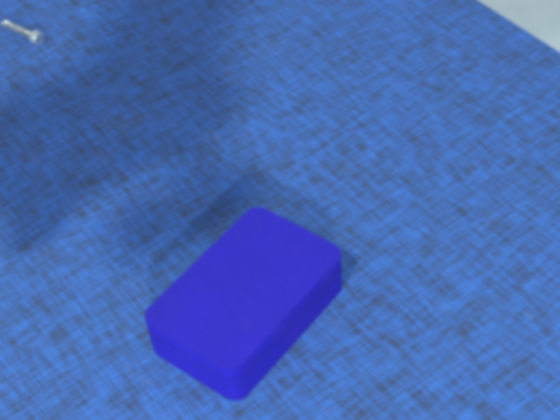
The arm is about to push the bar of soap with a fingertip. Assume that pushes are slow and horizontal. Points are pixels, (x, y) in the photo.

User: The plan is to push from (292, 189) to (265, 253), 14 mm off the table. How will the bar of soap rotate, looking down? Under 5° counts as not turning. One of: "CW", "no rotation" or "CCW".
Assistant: no rotation

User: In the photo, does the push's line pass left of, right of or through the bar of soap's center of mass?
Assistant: Through it

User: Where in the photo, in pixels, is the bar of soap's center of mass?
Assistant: (246, 300)
